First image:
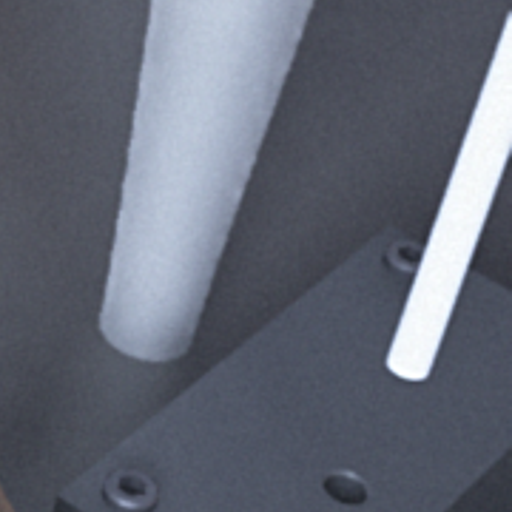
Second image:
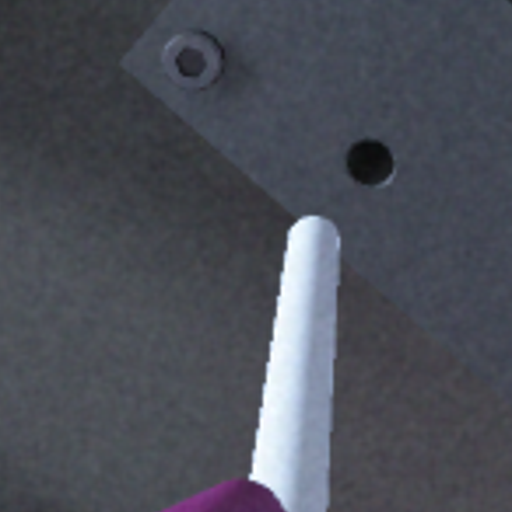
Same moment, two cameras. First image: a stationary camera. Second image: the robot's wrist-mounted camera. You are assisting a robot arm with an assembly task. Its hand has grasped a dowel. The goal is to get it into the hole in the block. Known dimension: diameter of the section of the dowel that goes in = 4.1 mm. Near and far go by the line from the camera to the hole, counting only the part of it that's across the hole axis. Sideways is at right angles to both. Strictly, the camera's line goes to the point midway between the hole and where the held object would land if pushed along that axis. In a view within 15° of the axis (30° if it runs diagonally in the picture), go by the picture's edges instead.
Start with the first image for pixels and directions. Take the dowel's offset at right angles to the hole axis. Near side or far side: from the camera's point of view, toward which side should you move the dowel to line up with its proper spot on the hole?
Far side
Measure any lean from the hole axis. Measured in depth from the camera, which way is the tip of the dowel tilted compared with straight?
Toward the camera
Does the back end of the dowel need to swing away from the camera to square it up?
No
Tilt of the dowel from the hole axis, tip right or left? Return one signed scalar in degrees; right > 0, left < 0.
-1
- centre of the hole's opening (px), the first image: (346, 487)
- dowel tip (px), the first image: (407, 366)
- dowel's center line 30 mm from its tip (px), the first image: (497, 115)
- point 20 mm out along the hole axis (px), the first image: (392, 349)
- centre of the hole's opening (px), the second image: (370, 164)
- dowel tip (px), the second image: (314, 240)
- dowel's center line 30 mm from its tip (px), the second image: (293, 443)
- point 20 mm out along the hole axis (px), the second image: (341, 228)
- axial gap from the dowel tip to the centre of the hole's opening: 20 mm
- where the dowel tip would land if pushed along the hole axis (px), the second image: (347, 174)
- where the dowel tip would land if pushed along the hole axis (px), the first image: (360, 503)
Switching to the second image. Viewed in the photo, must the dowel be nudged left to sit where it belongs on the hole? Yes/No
No
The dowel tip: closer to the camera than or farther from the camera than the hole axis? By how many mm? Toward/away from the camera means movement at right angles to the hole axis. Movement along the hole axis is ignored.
farther, 2 mm
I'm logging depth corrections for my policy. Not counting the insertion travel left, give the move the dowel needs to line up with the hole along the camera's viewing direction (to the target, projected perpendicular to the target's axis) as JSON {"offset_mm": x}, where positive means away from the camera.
{"offset_mm": -2}
